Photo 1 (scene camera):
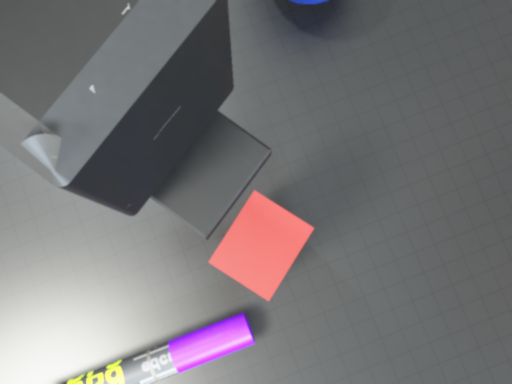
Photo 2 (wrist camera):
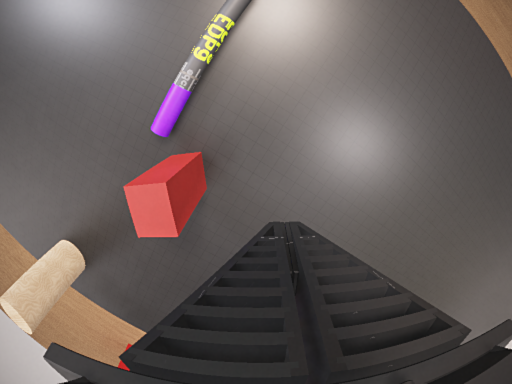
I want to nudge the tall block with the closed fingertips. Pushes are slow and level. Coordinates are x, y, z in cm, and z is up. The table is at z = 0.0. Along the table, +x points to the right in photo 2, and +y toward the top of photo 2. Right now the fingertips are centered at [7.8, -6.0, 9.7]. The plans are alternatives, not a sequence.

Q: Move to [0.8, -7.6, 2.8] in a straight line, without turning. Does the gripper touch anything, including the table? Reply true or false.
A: true

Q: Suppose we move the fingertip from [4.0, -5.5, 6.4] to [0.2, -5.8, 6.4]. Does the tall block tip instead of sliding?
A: Yes

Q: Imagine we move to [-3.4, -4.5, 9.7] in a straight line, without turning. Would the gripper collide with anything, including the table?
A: No
